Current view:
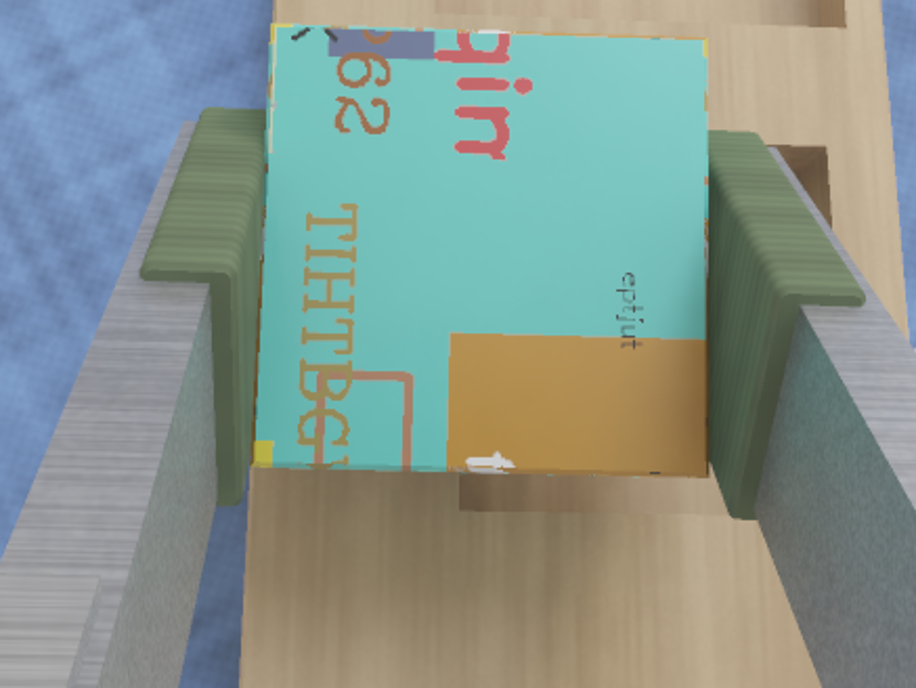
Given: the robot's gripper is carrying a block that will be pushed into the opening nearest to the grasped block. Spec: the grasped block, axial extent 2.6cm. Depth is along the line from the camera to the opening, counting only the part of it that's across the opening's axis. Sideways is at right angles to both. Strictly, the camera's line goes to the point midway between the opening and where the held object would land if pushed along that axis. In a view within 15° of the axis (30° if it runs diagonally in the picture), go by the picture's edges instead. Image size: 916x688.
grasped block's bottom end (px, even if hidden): (474, 286)
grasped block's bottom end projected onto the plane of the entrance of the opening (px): (468, 307)
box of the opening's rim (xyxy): [459, 135, 852, 516]
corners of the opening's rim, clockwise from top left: (462, 135), (826, 146), (852, 516), (459, 511)
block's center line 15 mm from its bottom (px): (480, 265)
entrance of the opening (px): (651, 320)
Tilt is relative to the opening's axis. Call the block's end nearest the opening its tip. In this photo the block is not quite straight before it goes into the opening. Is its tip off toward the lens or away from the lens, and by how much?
Away from the lens, 6°
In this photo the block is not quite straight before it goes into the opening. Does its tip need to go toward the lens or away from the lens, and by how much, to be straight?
Toward the lens, 6°
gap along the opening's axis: 10.4 mm
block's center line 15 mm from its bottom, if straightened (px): (484, 250)
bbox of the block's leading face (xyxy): [286, 106, 653, 473]
